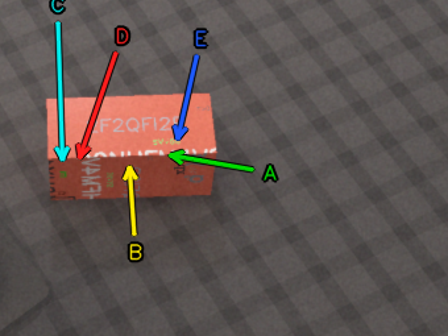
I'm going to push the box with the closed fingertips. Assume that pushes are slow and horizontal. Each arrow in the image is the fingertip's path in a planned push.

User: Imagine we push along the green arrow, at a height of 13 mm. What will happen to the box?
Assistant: It slides along with almost no turn.

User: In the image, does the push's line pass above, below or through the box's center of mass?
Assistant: Through it

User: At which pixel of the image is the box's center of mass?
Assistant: (129, 147)
